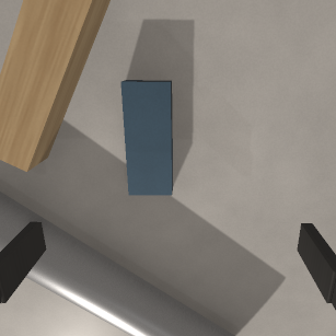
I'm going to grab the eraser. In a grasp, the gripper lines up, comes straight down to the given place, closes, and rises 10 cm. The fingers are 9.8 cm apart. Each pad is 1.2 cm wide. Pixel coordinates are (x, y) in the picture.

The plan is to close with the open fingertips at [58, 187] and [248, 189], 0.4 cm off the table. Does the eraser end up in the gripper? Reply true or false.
true
